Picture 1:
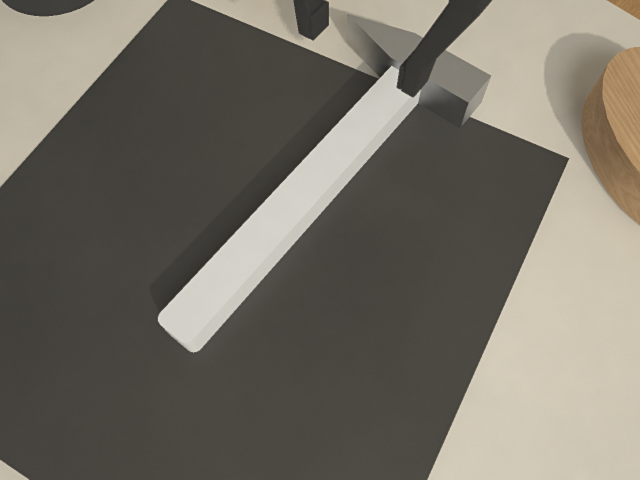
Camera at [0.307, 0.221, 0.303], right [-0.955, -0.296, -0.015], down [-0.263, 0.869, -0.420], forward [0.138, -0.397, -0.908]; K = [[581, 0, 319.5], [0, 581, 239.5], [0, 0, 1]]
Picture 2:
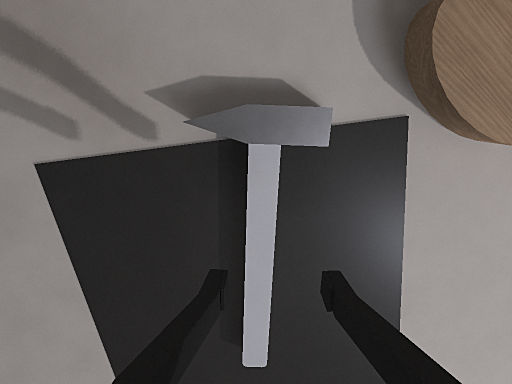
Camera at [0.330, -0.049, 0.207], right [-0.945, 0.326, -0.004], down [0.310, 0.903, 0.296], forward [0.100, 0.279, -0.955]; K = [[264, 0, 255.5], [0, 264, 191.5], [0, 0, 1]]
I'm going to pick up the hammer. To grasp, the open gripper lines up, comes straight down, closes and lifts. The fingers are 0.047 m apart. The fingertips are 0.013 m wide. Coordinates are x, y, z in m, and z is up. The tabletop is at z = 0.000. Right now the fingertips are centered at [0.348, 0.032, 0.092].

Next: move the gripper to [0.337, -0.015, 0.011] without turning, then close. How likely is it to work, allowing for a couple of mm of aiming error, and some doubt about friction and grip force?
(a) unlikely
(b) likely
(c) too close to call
b

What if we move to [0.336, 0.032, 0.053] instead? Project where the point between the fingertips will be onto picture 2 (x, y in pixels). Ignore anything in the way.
[288, 238]

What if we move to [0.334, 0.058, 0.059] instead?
[303, 275]
